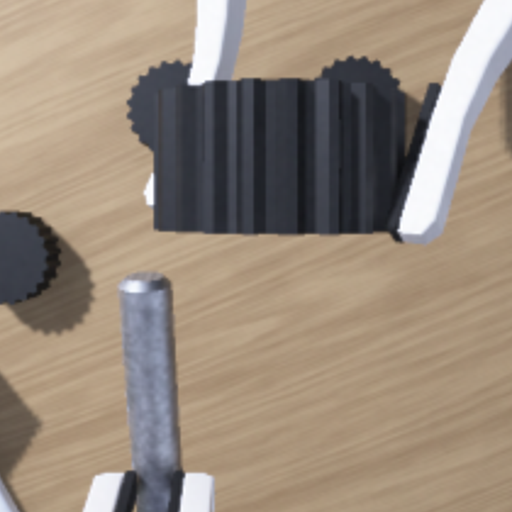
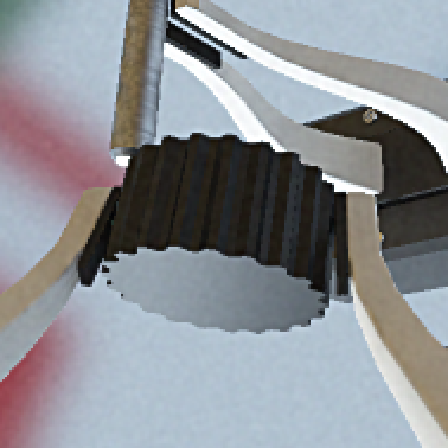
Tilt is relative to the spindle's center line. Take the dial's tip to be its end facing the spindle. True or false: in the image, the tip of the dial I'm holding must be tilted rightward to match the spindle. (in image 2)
False
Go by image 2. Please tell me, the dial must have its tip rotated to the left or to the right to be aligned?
To the left.
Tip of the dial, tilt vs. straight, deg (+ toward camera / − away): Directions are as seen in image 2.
-8°
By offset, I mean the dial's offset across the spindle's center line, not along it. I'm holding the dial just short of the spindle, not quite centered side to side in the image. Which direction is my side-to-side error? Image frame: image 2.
Rightward.
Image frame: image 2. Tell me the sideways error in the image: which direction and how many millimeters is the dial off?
Right, 17.6 mm
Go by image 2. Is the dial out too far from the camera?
No
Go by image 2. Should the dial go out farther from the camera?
Yes
